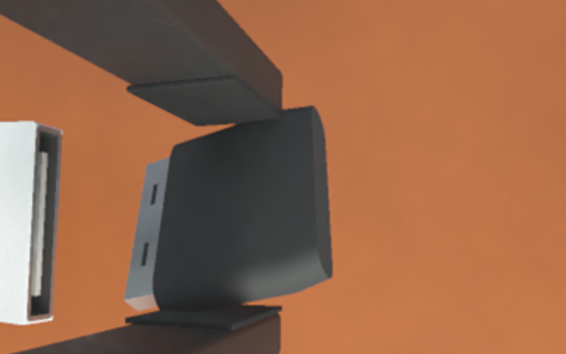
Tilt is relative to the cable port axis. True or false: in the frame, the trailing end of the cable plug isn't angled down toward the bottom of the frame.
True
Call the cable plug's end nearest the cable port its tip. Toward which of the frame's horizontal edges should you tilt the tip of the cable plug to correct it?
Toward the top edge
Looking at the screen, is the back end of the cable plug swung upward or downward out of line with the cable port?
upward
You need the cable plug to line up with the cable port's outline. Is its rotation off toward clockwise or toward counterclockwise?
It's off toward clockwise.
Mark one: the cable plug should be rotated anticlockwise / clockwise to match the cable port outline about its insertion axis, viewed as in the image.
anticlockwise
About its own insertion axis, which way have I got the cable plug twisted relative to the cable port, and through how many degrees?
Clockwise, through 31 degrees.
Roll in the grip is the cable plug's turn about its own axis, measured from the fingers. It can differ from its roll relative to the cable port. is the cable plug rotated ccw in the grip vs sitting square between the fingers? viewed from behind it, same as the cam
no
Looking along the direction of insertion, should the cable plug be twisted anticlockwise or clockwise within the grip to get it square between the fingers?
anticlockwise
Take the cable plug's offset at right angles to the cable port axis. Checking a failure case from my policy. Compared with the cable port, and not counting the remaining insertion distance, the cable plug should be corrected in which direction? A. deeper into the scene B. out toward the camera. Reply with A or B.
B
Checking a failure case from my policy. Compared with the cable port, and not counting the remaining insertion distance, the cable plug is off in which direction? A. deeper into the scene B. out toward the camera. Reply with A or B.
A
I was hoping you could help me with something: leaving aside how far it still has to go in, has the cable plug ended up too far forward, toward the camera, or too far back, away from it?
back
